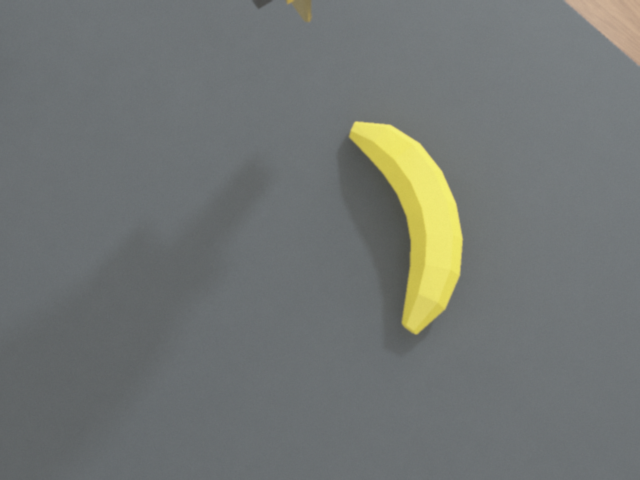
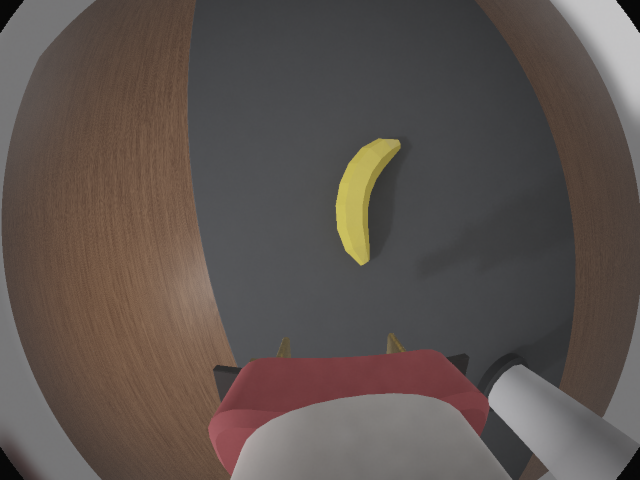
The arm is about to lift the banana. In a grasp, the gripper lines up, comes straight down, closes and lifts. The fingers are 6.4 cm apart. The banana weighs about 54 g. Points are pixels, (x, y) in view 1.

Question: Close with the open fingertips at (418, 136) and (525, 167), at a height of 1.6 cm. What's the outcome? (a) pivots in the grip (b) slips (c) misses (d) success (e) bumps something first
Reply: e
